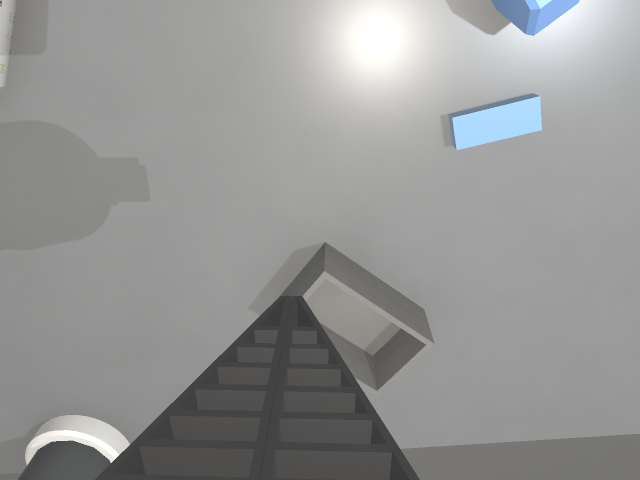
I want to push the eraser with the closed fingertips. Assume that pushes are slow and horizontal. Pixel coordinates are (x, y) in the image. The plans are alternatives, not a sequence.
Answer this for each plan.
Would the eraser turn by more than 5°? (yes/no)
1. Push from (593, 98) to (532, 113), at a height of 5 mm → no
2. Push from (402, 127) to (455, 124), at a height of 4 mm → no
